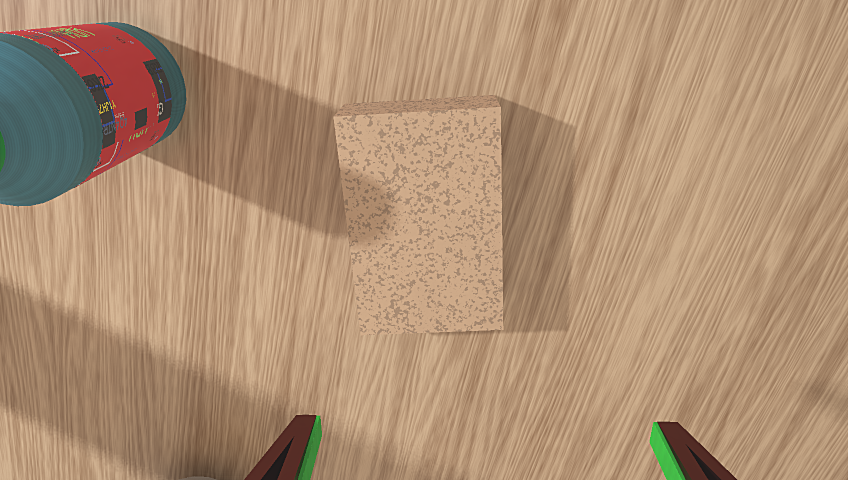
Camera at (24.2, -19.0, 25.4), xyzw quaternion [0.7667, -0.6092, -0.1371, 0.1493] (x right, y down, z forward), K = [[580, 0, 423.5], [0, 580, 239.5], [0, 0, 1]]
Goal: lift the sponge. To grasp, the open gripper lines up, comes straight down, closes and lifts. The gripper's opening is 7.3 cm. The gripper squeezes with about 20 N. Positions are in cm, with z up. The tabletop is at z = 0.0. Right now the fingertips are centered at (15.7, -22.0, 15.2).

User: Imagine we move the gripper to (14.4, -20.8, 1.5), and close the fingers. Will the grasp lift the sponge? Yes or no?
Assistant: Yes

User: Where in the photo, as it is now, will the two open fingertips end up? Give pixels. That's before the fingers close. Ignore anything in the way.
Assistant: (348, 232) and (511, 234)

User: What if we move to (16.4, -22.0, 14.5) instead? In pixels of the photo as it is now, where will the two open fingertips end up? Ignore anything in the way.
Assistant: (331, 383) and (651, 389)

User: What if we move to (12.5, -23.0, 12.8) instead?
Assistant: (351, 461) and (611, 466)
